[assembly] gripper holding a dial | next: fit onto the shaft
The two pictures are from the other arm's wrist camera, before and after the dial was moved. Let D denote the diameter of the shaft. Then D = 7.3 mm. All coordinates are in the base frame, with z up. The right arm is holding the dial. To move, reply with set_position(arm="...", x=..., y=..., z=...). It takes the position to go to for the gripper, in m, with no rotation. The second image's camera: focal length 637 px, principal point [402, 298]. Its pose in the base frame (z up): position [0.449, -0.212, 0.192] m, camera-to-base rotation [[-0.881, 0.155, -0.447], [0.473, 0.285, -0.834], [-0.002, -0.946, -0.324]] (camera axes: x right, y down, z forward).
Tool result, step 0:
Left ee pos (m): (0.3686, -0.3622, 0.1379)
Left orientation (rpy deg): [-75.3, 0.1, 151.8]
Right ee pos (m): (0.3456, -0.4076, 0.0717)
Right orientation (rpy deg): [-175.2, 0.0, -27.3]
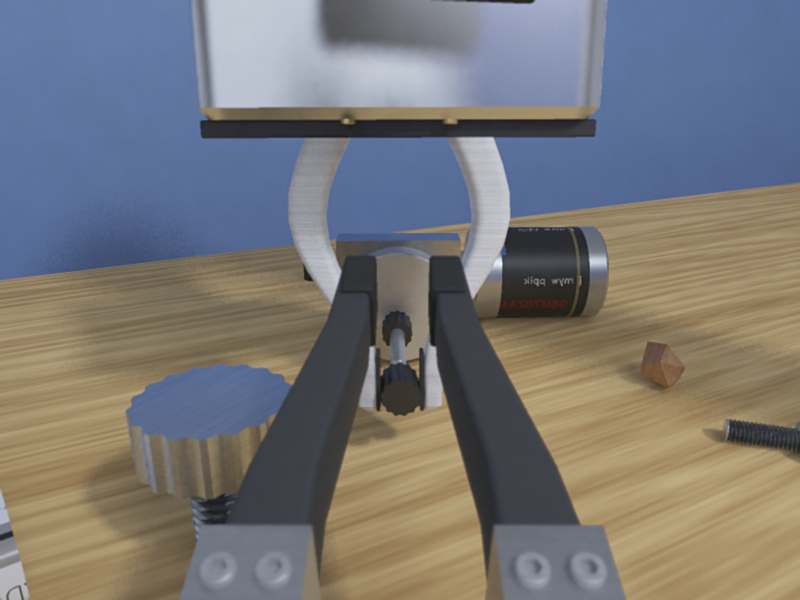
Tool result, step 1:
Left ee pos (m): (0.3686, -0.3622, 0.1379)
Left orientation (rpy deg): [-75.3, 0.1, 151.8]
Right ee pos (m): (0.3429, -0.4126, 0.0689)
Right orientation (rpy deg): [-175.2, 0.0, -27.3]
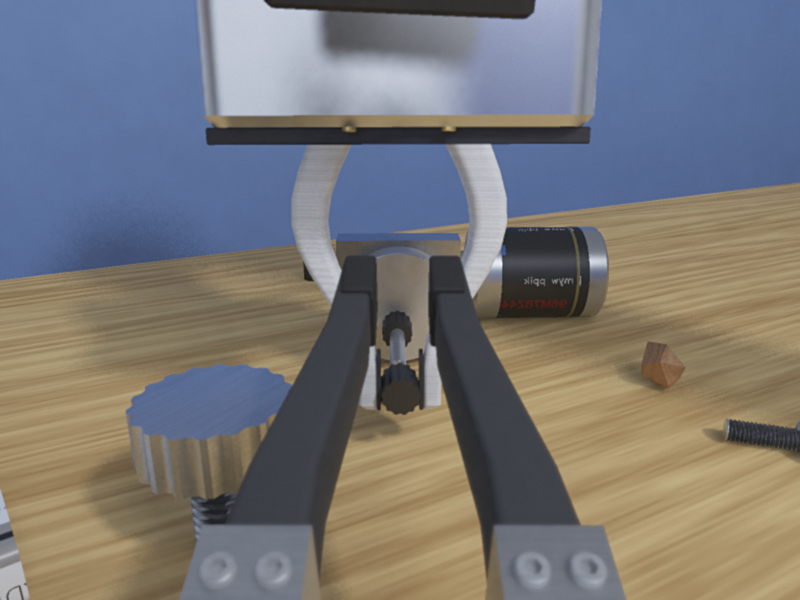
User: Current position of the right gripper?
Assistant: (0.3429, -0.4126, 0.0689)

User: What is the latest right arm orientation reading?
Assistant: [-175.2, 0.0, -27.3]

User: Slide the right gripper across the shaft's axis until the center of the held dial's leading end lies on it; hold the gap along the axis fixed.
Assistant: set_position(arm="right", x=0.3431, y=-0.4127, z=0.0636)
